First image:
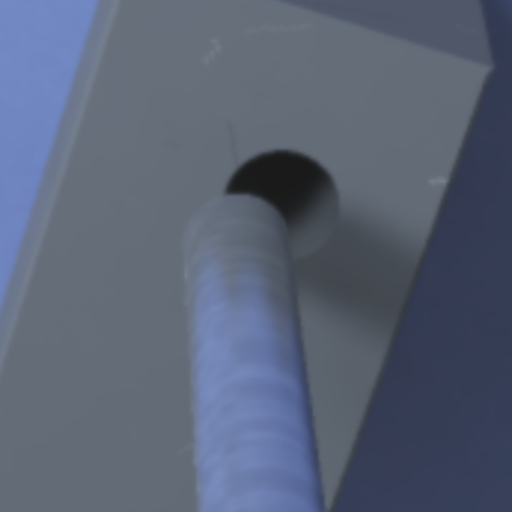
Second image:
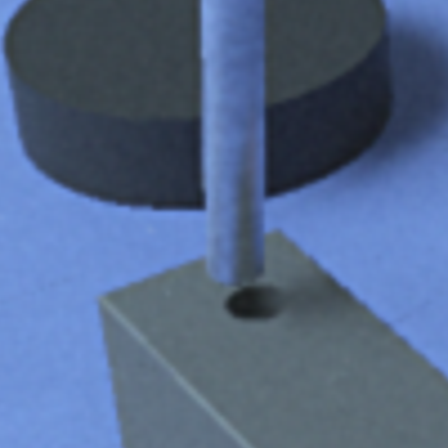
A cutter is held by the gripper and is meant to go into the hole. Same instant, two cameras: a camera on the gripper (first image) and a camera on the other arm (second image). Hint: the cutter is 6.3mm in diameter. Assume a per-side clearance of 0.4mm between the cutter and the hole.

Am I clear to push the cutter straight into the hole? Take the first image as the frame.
Not yet. Swing the cutter's back end 4° left and 4° toward the camera, pivoting on its leading end. Shift the cutter 2.7 mm right. Then guide it straight in.
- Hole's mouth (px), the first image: (281, 205)
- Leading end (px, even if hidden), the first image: (236, 237)
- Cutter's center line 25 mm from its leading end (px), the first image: (256, 449)
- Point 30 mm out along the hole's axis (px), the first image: (277, 412)
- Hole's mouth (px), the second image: (257, 302)
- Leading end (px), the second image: (235, 273)
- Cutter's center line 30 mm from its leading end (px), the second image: (233, 25)
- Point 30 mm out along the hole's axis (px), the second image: (228, 61)
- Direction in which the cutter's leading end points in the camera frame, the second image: [-0.08, 0.80, 0.59]
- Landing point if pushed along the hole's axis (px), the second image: (241, 313)
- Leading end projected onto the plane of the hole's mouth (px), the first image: (237, 205)
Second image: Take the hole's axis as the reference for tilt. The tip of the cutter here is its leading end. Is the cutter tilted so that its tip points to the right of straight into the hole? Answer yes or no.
no
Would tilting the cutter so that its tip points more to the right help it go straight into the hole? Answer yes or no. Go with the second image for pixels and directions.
yes
